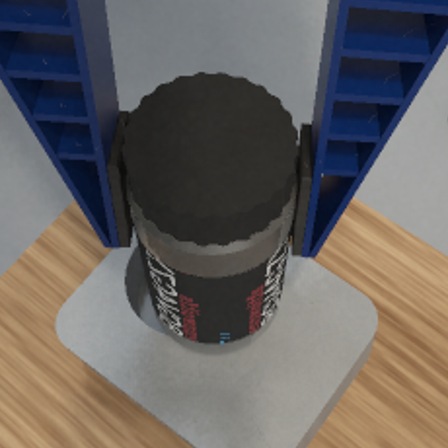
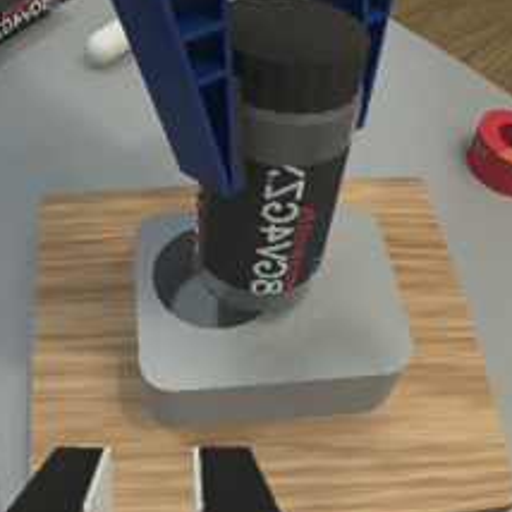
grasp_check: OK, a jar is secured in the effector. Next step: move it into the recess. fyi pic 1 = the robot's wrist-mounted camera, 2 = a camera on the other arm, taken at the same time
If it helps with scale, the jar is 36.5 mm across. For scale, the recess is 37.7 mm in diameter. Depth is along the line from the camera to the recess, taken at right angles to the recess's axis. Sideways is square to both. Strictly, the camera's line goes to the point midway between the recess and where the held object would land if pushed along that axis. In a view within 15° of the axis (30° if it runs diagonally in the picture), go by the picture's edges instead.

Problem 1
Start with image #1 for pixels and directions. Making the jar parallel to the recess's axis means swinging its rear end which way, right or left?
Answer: Left

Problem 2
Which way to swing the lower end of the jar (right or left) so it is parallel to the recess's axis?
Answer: Right

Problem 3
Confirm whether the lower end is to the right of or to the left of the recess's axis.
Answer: Right

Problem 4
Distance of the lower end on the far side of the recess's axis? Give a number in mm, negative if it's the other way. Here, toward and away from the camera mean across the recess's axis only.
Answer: -10.4

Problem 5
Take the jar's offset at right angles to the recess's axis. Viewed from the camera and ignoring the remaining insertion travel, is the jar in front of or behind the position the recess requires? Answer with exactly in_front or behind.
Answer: in_front
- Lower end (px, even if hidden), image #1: (216, 294)
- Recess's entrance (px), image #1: (189, 275)
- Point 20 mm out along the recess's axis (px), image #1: (177, 249)
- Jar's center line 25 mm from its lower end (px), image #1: (215, 257)
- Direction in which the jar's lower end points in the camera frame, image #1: [-0.12, 0.48, 0.87]
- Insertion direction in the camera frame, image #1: [-0.02, 0.42, 0.91]
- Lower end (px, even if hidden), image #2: (255, 267)
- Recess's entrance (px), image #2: (215, 274)
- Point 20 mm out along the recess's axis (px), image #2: (217, 233)
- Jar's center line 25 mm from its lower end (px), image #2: (265, 204)
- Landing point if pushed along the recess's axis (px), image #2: (254, 274)
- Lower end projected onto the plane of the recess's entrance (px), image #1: (218, 298)

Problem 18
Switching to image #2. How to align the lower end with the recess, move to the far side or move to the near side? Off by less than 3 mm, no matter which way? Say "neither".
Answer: neither

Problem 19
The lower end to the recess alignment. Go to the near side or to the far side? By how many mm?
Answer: Near side, 1.5 mm
